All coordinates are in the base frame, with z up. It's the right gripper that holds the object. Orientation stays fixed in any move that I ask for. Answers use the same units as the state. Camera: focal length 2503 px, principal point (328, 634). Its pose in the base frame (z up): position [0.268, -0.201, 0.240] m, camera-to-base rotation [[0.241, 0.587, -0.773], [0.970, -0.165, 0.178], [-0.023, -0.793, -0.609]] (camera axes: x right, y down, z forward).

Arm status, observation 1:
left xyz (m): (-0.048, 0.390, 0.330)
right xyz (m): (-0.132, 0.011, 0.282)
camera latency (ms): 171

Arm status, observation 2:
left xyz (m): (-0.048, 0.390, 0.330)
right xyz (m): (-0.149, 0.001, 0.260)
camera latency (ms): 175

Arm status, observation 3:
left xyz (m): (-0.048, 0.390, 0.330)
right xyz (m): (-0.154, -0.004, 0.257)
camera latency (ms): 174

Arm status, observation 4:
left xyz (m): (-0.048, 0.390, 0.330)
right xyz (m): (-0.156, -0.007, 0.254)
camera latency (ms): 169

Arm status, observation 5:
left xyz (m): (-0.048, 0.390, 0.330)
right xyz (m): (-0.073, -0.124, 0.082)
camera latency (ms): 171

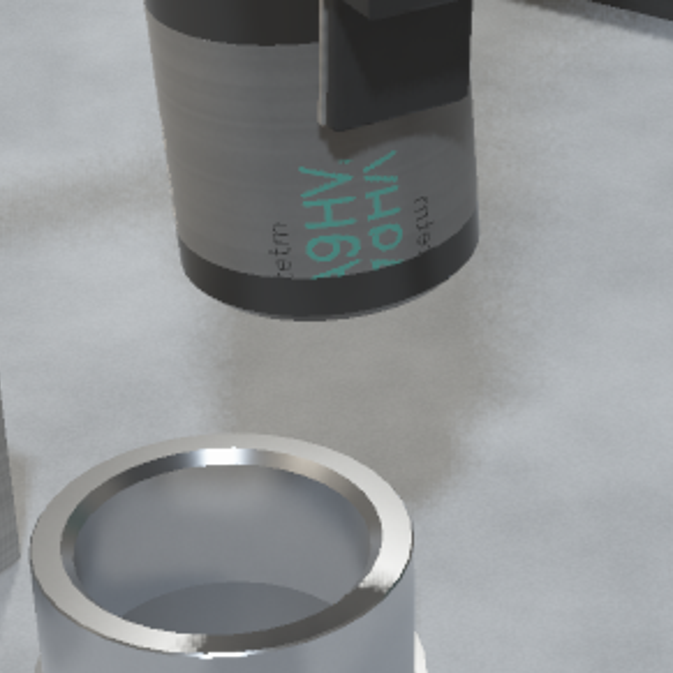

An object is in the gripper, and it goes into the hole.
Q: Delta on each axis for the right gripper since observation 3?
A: (0.081, -0.120, -0.175)

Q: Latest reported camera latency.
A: 171 ms
